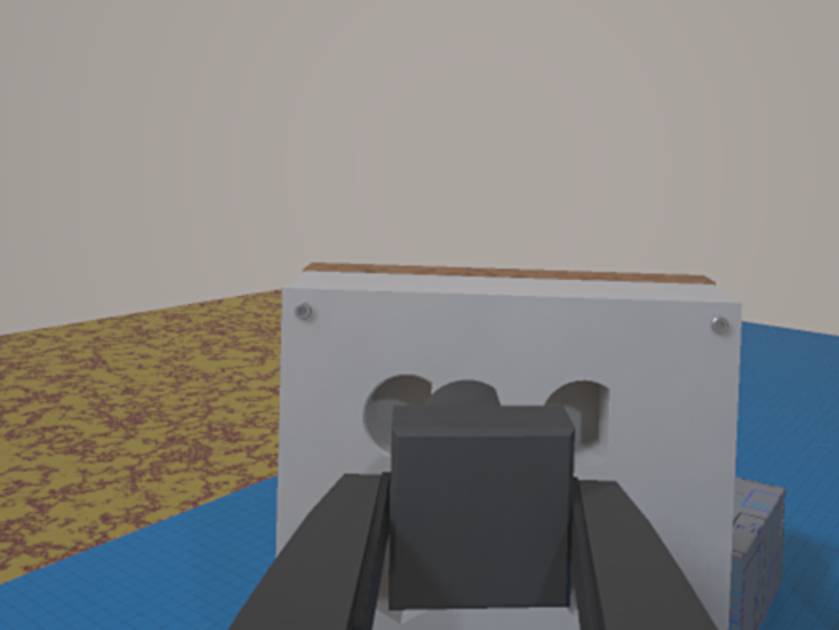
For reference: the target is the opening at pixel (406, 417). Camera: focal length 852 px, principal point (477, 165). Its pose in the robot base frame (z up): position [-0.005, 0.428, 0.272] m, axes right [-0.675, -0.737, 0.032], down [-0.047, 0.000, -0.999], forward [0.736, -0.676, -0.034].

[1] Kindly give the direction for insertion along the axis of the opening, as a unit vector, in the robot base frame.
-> [0.73, -0.68, 0.00]
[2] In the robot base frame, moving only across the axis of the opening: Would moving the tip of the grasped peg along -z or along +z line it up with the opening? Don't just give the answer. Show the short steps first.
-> Move right ≈ -13.6 mm, along [-0.68, -0.72, -0.15]
Move farther from the camera ≈ 14.2 mm, along [0.10, 0.11, -0.99]
z: -13.6 × -0.15 + 14.2 × -0.99 = -12.0 mm
=> -z
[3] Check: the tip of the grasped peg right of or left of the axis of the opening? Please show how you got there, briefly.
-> Tip at (466, 429), opening at (406, 417)
Gap along the axis ≈ 41.7 mm
Pushed straight in, it lands at (470, 372)
Its miss has a component of 54.1 px right
Scale that way ≈ 3.97 px/mm
Offset = 54.1 / 3.97 = 13.6 mm
=> Right
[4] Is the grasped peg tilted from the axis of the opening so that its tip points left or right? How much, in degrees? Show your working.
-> Tip at (466, 429)
30 mm back along its center line: (477, 490)
If it were straight, that would be at (462, 490)
The difference has a component of 14.8 px right
At about 5.97 px/mm, that's 14.8 / 5.97 = 2.5 mm
Its back end leans asin(2.5 / 30) = 5° that way, so its tip points left
=> 5 degrees left
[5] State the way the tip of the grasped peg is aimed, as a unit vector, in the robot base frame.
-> [0.79, -0.62, 0.00]
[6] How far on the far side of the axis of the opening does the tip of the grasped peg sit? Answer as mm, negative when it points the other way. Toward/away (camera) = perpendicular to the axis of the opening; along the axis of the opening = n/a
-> -14.2
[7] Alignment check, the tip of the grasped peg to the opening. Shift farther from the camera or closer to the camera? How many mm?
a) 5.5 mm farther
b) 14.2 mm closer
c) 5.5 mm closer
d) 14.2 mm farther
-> d
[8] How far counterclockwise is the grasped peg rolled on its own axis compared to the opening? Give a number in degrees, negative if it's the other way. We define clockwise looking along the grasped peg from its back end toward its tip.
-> 1
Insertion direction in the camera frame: [0.01, -0.03, 1.00]
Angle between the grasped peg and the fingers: 15 degrees
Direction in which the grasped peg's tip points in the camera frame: [-0.07, -0.03, 1.00]
